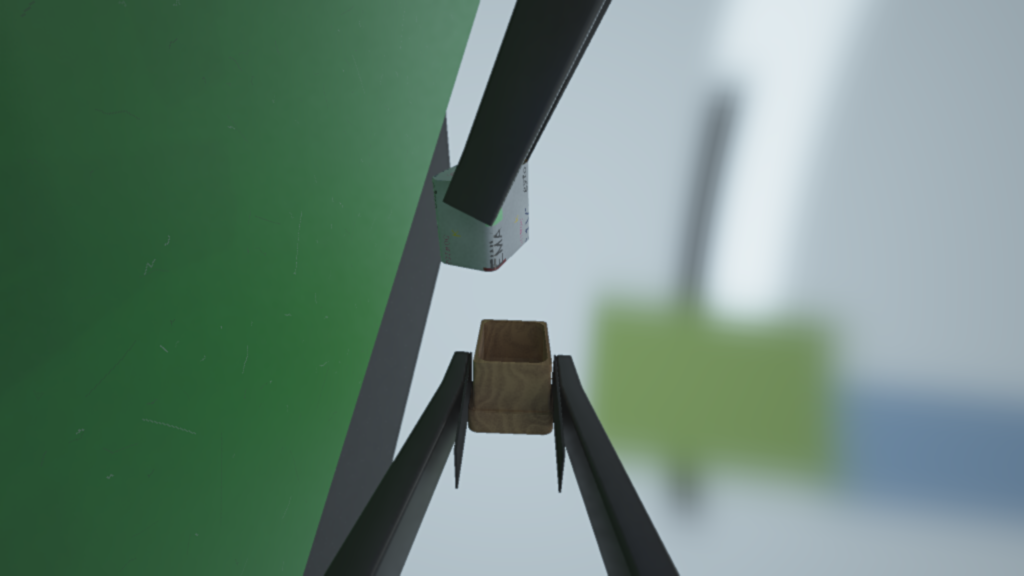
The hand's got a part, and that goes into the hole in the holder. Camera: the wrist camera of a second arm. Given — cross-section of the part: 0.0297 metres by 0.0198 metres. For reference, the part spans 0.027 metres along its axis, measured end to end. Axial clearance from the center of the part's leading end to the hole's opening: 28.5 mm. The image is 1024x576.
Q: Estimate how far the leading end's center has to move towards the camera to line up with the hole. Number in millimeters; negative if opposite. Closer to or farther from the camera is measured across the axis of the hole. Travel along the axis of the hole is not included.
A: +9
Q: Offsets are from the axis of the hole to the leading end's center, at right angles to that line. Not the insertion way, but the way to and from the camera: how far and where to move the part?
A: 9 mm closer to the camera
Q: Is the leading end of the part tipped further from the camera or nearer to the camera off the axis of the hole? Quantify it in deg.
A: 10° further
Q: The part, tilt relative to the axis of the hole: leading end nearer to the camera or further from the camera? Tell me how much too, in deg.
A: 10° further
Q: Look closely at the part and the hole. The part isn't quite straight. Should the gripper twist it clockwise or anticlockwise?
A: anticlockwise
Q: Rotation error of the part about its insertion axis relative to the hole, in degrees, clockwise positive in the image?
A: +23
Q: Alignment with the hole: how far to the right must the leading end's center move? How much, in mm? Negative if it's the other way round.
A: +9
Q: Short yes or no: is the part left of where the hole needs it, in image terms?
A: Yes
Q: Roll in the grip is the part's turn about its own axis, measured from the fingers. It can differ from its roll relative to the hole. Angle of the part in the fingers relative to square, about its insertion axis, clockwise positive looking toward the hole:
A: +17°
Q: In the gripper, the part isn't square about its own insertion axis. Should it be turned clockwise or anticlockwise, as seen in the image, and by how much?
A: anticlockwise, 17°
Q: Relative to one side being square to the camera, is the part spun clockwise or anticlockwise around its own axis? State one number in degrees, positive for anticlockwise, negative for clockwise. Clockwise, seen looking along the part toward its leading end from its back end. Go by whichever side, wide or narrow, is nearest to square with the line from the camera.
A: -28
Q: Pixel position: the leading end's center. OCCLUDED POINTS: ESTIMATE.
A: (487, 249)
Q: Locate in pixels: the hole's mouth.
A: (513, 339)
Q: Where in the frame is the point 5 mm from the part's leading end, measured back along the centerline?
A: (486, 235)
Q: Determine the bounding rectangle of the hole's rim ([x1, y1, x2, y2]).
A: [476, 320, 548, 363]
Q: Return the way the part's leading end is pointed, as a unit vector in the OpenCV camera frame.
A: [0.03, 0.87, 0.49]
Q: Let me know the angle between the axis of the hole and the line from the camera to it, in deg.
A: 65
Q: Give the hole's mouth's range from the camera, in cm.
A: 16.0 cm
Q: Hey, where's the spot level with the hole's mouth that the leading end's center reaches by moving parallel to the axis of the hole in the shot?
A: (486, 328)
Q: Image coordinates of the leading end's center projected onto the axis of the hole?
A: (516, 256)
